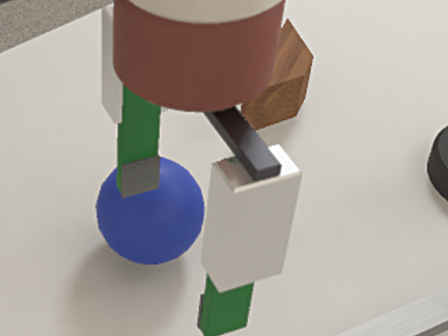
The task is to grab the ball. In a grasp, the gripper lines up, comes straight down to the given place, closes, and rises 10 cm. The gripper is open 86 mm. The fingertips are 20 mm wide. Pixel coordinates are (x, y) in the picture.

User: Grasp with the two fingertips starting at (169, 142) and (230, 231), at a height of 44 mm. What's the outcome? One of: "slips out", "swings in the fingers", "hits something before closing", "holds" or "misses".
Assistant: slips out
